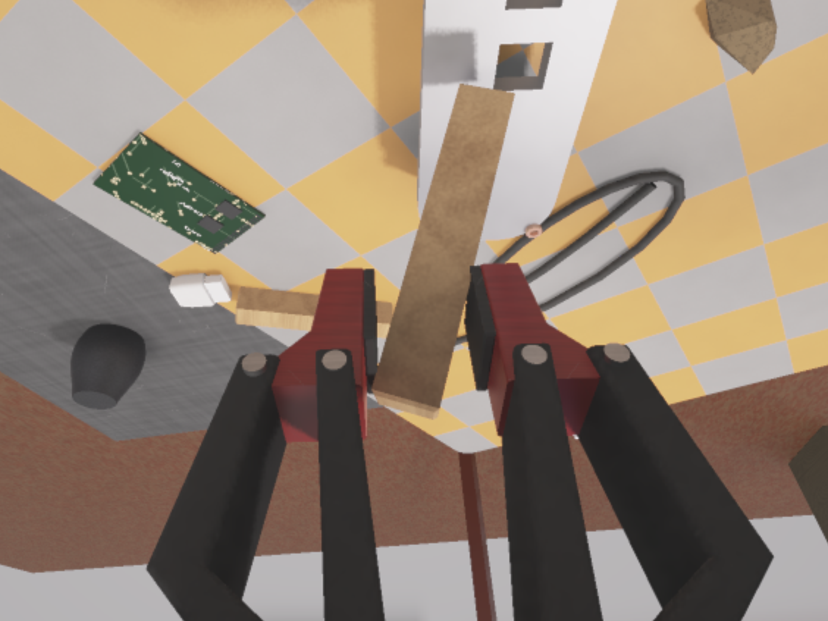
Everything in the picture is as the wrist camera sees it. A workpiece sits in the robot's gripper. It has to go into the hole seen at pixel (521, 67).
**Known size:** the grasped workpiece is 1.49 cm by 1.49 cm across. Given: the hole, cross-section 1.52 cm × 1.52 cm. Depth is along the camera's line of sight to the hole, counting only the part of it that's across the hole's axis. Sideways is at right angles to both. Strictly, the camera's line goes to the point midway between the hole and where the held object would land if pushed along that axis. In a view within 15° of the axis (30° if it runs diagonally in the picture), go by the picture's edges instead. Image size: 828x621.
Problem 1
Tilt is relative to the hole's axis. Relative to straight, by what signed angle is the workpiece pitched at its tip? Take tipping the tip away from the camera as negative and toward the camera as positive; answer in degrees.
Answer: +10°
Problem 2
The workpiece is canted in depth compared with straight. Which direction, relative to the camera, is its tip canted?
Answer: Toward the camera
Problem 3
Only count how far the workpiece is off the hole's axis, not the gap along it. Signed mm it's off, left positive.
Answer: 12 mm
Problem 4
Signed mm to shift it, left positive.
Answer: -12 mm
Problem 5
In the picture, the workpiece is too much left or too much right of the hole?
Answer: Too much left
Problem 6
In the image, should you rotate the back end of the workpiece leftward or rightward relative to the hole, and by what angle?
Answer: Rightward, 23°
